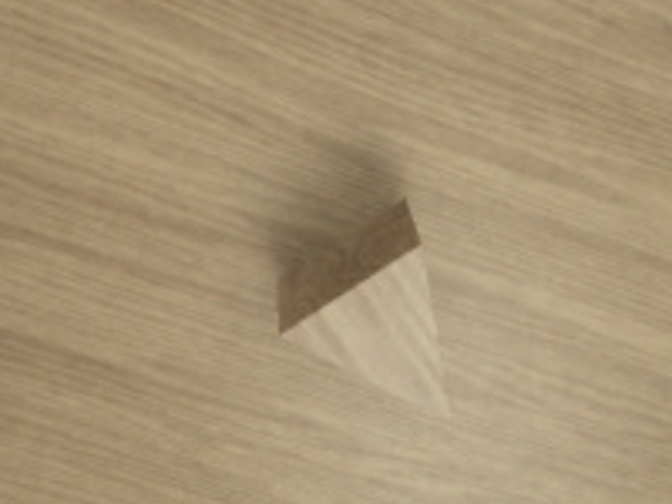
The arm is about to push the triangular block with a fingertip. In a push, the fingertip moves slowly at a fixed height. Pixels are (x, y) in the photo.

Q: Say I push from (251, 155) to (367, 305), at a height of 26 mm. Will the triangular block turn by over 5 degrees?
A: No
